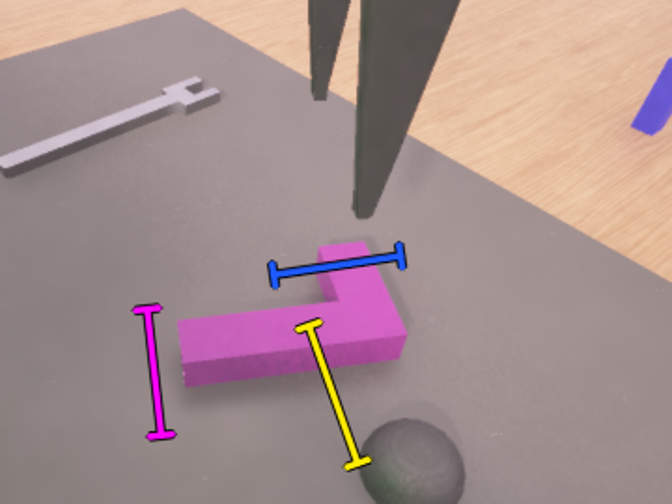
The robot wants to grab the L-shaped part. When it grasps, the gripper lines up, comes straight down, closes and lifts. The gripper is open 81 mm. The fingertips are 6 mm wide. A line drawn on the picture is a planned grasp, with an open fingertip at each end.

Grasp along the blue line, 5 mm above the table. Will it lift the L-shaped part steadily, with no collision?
Yes.
